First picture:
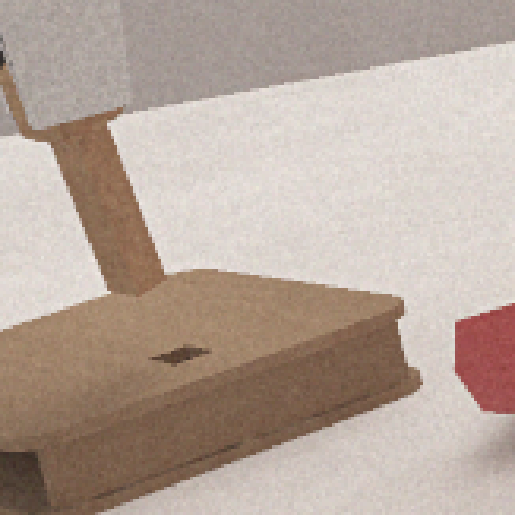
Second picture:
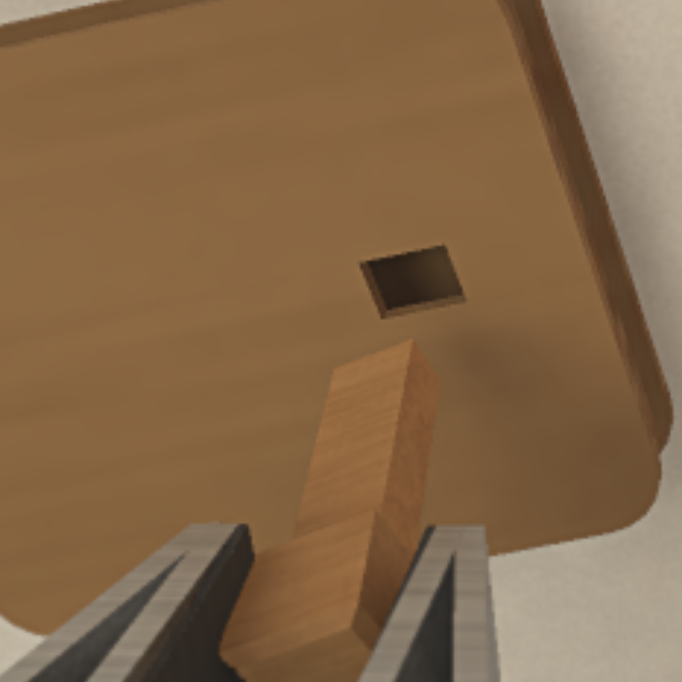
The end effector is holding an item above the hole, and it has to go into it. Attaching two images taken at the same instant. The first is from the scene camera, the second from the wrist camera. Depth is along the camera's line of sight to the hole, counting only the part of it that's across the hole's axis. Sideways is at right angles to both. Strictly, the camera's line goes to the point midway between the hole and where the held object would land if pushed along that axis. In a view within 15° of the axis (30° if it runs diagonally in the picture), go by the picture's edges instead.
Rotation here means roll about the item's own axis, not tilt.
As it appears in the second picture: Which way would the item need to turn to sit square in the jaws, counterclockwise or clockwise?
clockwise
